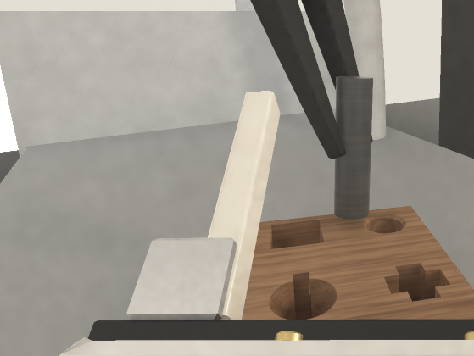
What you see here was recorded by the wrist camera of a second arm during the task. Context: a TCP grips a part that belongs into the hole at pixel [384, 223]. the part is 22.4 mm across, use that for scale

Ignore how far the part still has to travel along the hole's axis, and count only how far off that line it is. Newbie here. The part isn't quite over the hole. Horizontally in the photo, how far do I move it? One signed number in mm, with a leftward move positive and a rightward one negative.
-21 mm
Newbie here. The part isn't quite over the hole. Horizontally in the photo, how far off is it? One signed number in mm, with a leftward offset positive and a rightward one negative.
+21 mm
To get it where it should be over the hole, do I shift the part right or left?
right
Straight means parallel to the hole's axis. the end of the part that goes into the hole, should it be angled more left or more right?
right
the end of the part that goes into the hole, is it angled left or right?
left
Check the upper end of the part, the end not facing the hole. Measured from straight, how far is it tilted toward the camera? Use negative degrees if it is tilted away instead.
-4°
